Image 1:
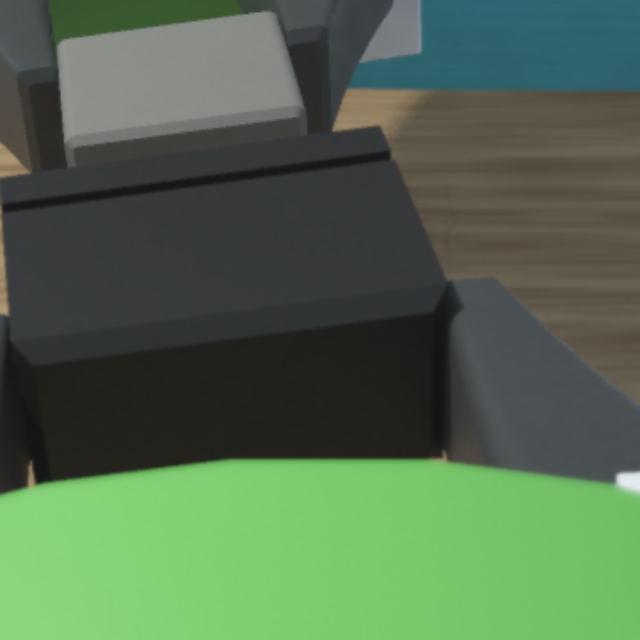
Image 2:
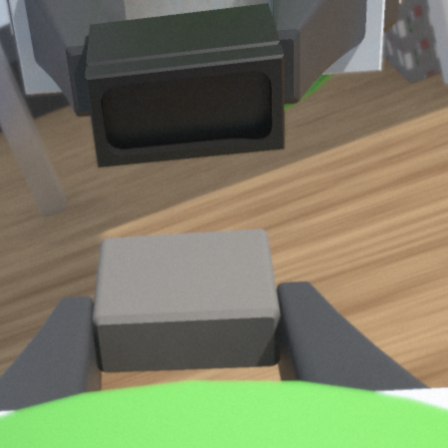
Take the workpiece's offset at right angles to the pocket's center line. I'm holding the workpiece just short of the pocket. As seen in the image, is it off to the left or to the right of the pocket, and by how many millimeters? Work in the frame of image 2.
To the left, 2.3 mm
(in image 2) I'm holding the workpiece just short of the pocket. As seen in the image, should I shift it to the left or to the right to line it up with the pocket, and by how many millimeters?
To the right, 2.3 mm
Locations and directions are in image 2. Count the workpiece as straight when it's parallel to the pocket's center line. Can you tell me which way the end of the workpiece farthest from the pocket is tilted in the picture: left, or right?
Left
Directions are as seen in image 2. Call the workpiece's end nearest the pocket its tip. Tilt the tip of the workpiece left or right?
Left
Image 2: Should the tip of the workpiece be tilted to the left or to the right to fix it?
The tip should be tilted to the left.
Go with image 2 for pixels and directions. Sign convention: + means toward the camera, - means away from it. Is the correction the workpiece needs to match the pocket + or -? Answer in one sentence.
The correction is +.
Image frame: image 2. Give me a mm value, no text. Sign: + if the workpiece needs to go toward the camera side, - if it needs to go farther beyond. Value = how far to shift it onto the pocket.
10.2
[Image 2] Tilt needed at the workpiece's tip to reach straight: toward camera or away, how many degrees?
Toward, 2°
